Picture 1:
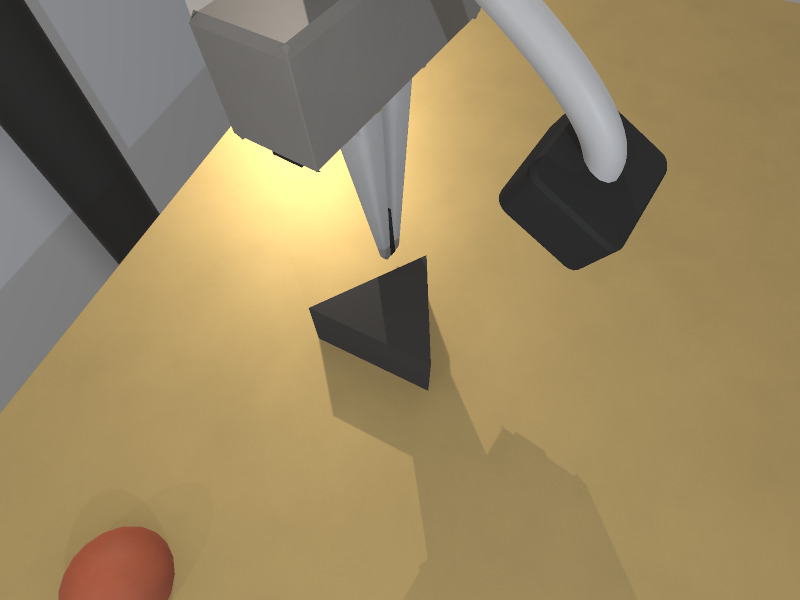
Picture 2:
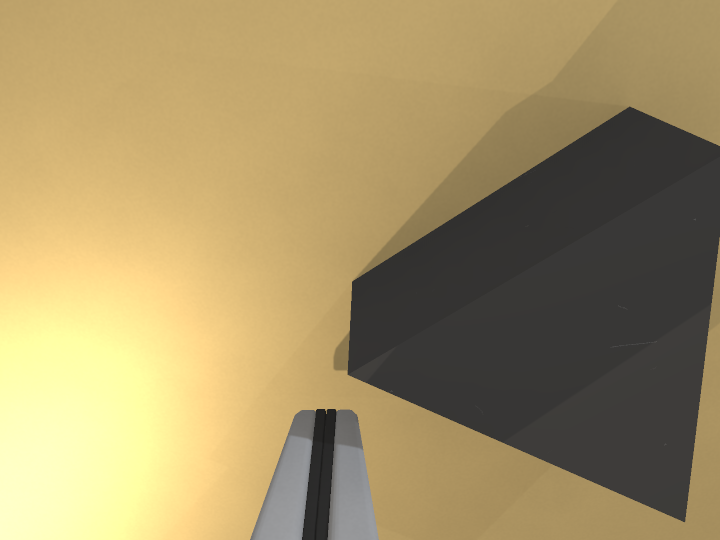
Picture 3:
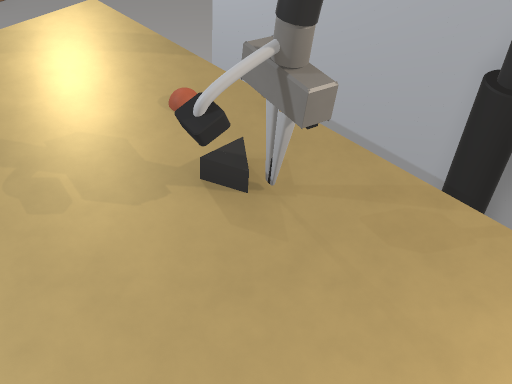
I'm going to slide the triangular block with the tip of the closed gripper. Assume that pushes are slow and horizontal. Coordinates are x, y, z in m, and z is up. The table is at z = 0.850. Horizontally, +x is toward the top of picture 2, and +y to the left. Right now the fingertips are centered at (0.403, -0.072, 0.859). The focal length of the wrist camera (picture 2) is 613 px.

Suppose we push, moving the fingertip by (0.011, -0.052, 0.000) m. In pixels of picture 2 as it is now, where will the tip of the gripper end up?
(559, 377)

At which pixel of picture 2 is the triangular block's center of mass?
(553, 314)

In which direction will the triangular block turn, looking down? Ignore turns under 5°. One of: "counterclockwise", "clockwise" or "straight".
counterclockwise
